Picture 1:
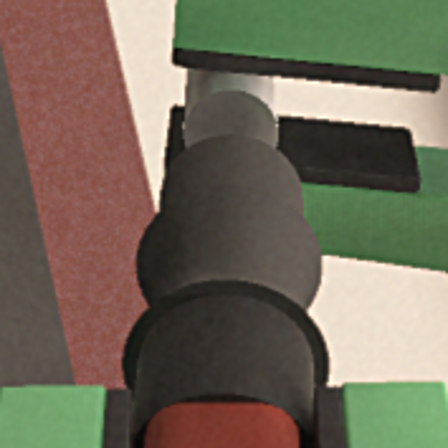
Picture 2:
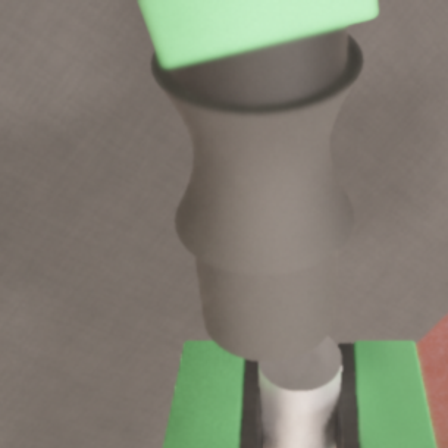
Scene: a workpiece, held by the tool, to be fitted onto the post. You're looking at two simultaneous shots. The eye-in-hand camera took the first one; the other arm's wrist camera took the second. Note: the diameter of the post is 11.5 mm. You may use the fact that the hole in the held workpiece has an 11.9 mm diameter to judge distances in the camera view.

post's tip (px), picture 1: (231, 134)
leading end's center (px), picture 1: (231, 199)
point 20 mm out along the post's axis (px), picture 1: (233, 214)
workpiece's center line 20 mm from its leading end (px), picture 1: (228, 289)
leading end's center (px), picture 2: (269, 314)
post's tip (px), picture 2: (300, 358)
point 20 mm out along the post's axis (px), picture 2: (300, 248)
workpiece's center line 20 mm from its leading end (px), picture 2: (263, 184)
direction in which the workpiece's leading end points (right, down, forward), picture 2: [0.00, 0.67, 0.74]
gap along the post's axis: 9 mm
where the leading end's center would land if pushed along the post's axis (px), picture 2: (271, 360)
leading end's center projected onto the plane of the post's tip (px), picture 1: (230, 164)

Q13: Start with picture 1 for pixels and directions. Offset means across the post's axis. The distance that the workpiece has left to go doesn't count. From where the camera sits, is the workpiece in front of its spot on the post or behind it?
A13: behind

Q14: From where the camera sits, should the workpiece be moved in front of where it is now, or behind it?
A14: in front

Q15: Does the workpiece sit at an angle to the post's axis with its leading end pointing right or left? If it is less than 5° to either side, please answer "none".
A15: none

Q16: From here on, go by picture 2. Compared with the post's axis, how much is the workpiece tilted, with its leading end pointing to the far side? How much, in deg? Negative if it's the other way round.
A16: -2

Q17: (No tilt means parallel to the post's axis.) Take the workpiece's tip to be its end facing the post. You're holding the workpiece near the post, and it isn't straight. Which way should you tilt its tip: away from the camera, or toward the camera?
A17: away
